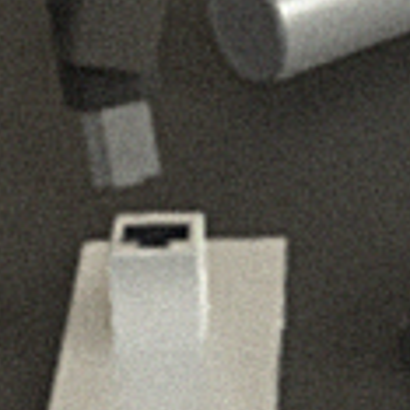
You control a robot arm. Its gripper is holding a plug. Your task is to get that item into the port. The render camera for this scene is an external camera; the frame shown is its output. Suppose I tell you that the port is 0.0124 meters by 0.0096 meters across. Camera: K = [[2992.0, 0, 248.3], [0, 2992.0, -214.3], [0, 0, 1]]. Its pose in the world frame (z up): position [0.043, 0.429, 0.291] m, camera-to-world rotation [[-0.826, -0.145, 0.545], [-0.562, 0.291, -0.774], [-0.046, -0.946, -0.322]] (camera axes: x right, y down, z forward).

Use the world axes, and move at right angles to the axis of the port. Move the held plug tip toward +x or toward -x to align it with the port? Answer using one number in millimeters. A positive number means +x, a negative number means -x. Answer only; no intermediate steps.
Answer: -4
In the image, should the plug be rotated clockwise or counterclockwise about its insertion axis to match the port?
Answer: clockwise
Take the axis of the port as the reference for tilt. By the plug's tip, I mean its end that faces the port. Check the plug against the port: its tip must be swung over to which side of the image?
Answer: Left
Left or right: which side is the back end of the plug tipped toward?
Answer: Left
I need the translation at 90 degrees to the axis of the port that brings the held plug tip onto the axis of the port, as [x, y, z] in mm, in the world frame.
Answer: [-3.7, -2.7, 0.0]
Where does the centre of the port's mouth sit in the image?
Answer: [155, 232]
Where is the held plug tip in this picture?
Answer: [125, 173]
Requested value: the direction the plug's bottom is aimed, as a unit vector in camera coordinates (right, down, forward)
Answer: [0.15, 0.95, 0.28]
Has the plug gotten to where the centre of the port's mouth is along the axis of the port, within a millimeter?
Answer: No
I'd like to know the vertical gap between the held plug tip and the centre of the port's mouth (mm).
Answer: 12 mm
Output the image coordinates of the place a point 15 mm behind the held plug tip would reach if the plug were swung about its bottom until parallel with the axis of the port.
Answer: [120, 95]
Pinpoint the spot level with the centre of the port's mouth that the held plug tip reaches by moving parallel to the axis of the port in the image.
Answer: [129, 234]
